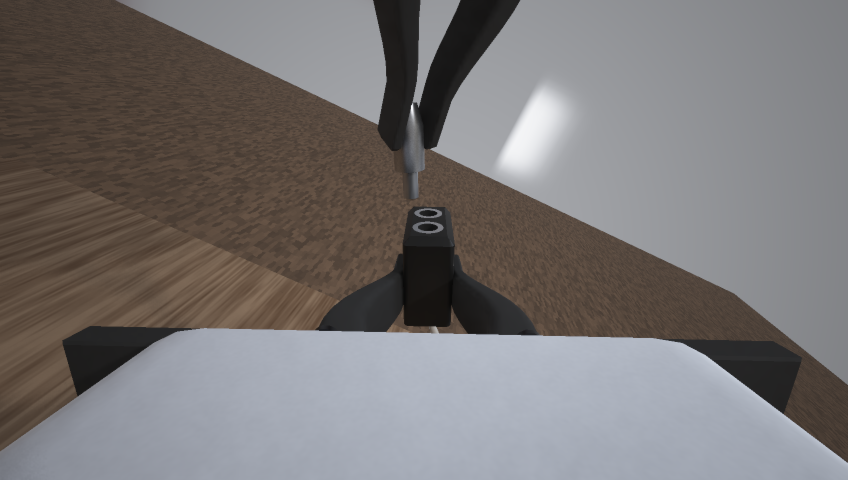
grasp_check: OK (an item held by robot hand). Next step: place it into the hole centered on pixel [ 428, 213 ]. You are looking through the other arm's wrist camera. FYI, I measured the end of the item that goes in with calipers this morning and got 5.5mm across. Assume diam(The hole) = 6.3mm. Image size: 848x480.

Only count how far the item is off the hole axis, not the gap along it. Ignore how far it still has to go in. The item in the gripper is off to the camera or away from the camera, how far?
Away from the camera, 9.5 mm.
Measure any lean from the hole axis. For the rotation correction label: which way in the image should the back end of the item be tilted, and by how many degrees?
Right, 2.5°
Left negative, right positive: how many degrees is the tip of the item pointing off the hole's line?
2.5°
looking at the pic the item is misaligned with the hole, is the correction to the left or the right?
to the right
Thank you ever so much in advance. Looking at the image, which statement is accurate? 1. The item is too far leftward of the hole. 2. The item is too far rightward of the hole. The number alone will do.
1
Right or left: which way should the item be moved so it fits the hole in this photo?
right
